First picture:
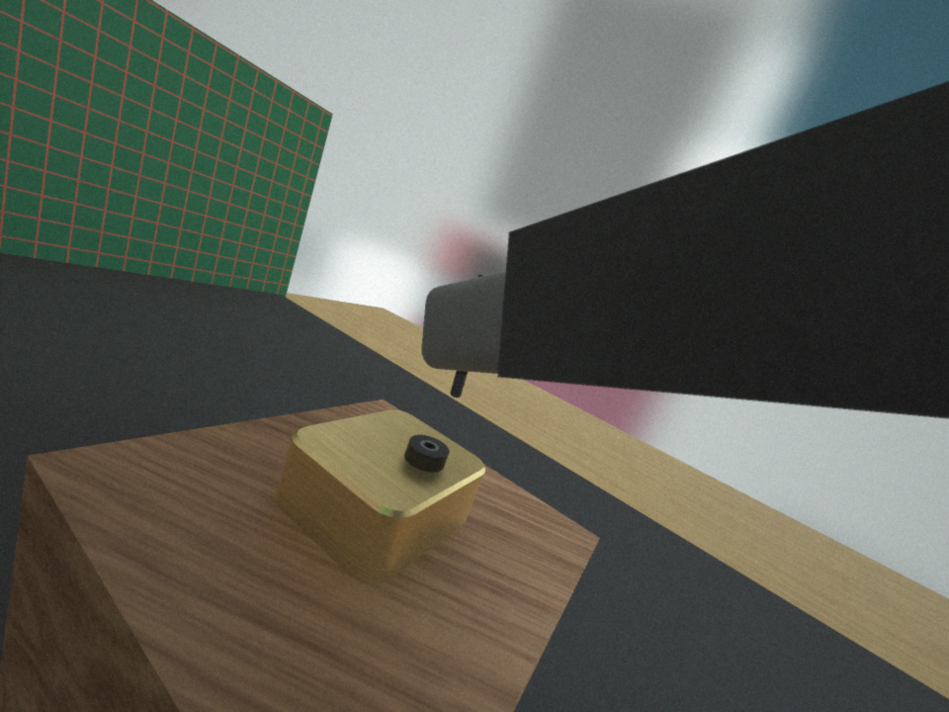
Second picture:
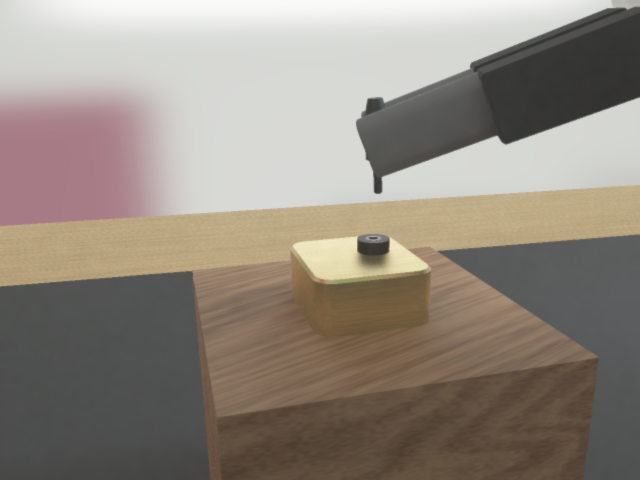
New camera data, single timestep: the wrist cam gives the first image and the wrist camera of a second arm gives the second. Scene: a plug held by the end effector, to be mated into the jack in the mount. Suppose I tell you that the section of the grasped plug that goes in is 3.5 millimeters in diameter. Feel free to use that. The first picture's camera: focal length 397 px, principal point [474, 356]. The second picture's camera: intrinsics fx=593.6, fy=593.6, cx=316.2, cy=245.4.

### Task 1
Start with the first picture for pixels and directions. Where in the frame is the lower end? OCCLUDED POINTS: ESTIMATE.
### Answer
[454, 396]

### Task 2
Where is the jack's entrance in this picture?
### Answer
[429, 445]

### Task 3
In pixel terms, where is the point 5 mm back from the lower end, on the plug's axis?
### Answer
[459, 381]

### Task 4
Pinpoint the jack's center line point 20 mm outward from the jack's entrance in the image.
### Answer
[450, 388]

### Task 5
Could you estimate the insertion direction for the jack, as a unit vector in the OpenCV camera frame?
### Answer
[-0.34, 0.92, 0.21]

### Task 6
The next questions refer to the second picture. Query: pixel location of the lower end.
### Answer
[378, 193]

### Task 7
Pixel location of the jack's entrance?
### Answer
[373, 238]

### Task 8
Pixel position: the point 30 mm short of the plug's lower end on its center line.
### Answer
[375, 117]

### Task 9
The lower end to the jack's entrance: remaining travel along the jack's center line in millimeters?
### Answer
18 mm

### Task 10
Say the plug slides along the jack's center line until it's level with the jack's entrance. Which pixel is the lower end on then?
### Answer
[377, 237]

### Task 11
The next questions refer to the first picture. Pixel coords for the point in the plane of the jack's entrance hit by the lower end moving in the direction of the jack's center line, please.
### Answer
[435, 448]

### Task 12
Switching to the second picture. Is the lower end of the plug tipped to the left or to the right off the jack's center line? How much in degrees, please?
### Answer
right, 2°

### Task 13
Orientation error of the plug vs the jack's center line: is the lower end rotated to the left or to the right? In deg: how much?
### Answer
right, 2°

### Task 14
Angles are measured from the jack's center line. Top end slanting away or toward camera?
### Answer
toward

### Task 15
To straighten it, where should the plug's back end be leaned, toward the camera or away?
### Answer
It should be leaned away from the camera.

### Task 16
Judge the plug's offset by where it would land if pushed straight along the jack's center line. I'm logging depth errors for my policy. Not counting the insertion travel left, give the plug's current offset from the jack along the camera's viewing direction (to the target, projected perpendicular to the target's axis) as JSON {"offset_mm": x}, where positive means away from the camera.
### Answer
{"offset_mm": 1}

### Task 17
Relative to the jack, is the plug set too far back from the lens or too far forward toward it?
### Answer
Too far back from the lens, 1 mm.

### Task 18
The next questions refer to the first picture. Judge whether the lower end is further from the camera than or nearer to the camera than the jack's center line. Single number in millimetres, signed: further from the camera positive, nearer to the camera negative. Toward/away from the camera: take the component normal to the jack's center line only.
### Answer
-1
